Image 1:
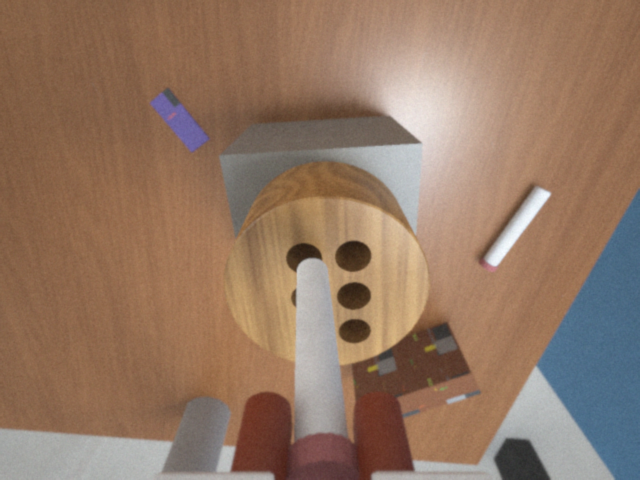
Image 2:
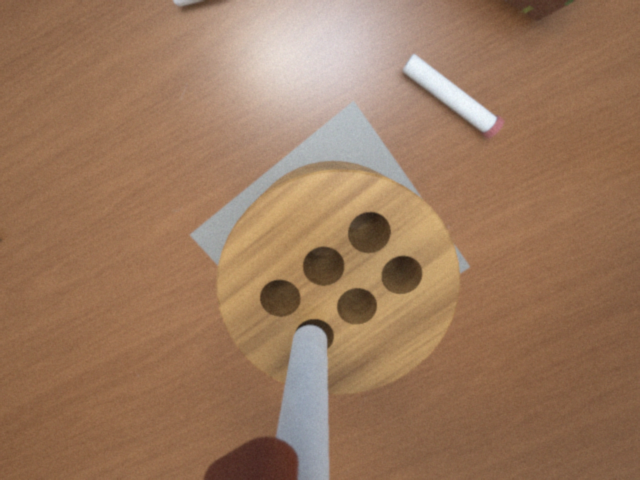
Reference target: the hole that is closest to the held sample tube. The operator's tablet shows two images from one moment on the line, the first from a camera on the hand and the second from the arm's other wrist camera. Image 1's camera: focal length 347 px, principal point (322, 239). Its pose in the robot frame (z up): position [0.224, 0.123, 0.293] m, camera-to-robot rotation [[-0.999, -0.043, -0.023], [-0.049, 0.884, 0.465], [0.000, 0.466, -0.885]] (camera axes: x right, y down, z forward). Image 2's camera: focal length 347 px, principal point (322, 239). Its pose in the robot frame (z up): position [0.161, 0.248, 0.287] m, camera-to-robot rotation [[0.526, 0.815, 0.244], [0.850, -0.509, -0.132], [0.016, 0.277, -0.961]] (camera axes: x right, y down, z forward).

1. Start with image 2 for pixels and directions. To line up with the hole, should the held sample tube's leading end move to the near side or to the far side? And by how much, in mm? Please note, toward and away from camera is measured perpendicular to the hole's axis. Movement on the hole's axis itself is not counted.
far side, 3.6 mm
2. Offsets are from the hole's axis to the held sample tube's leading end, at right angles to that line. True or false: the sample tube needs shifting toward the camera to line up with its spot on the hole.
False
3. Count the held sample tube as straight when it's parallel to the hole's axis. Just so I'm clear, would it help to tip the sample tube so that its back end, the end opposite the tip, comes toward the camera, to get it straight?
No
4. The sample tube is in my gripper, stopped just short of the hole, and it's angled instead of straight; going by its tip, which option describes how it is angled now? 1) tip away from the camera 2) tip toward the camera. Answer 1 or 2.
1
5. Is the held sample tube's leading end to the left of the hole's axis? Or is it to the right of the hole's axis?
left
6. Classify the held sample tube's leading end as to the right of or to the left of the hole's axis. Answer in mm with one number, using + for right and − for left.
-1.7
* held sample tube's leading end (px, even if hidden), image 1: (312, 270)
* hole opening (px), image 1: (304, 259)
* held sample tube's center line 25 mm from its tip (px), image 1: (314, 307)
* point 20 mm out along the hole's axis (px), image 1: (301, 284)
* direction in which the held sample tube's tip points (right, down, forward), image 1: [-0.05, -0.47, 0.88]
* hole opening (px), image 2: (314, 336)
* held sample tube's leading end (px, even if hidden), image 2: (310, 339)
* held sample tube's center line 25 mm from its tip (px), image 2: (307, 378)
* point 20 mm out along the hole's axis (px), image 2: (314, 366)
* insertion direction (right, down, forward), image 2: [-0.02, -0.28, 0.96]
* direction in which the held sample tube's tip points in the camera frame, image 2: [0.01, -0.23, 0.97]
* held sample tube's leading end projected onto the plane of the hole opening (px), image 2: (310, 328)
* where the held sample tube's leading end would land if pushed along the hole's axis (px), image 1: (312, 260)
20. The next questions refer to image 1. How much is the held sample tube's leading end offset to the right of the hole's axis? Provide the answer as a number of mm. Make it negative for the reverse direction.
3.9
